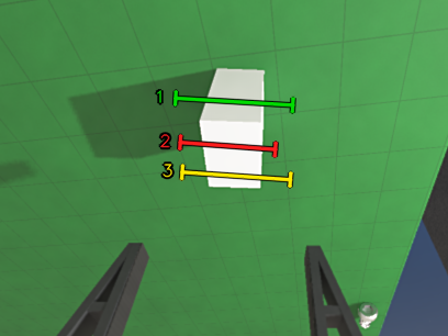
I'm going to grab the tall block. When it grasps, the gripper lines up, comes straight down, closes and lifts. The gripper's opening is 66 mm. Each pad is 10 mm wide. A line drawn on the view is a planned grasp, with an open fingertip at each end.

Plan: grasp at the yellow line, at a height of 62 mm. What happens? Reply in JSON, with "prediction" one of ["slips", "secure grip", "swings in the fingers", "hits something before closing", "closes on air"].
{"prediction": "secure grip"}
